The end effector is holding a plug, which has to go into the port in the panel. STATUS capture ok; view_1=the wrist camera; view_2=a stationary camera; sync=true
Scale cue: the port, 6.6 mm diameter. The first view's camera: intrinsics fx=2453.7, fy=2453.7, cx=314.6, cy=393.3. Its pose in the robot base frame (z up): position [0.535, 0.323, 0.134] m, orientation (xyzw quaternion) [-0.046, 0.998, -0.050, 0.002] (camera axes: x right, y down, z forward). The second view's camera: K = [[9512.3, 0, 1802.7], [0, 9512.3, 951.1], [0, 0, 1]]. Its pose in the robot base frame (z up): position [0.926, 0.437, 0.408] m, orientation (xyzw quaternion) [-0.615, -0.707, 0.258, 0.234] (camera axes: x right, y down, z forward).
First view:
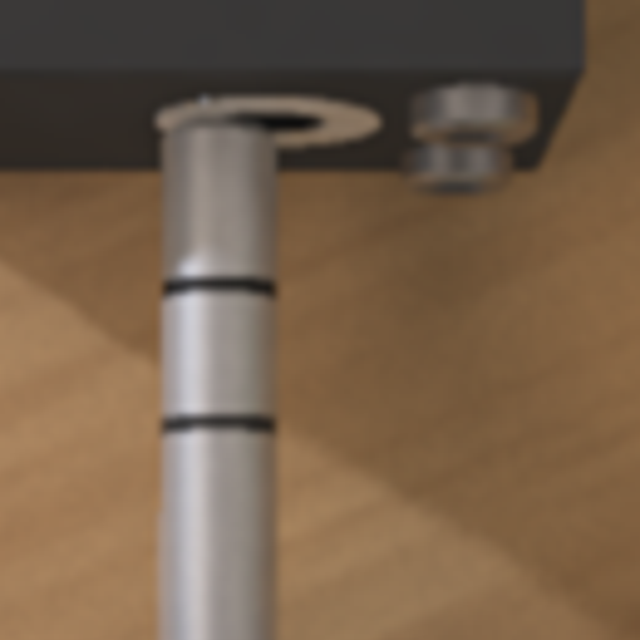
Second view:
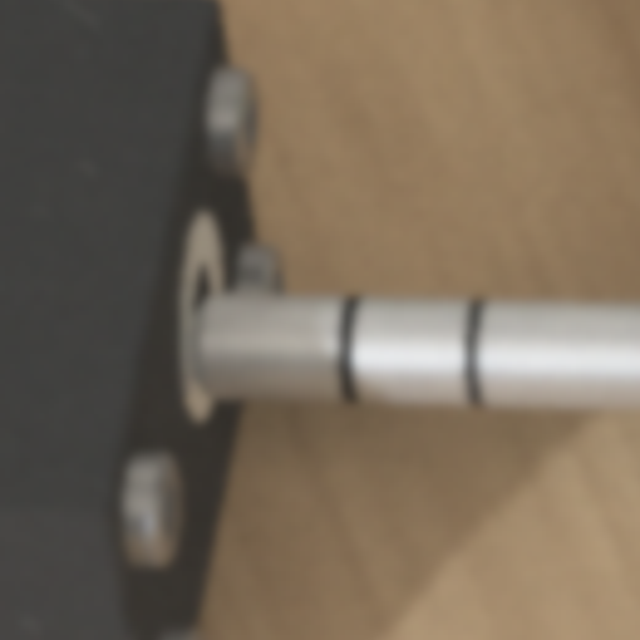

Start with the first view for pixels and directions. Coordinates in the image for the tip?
[219, 124]
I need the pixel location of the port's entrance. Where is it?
[268, 122]
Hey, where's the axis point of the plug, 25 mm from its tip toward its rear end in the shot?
[219, 574]
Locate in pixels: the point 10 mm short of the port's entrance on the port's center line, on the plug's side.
[268, 299]
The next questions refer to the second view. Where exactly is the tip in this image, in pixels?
[197, 345]
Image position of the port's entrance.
[201, 316]
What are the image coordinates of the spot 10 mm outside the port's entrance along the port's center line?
[367, 323]
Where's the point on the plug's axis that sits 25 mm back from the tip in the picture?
[613, 355]
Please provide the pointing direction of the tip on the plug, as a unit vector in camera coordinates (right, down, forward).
[-1.00, -0.03, 0.03]
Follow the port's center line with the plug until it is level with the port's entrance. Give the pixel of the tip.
[193, 345]
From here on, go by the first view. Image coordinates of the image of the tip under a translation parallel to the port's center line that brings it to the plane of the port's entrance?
[219, 120]
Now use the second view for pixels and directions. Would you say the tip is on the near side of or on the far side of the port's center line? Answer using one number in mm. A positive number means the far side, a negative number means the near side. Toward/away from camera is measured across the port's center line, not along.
-2.1
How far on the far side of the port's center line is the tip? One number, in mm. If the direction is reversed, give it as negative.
-2.1
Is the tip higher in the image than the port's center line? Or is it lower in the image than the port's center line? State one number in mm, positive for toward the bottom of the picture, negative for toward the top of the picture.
1.7
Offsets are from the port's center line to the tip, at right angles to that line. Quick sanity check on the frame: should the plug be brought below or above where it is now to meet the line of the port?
Above
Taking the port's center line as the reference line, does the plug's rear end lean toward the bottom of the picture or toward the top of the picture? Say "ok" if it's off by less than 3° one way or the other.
ok
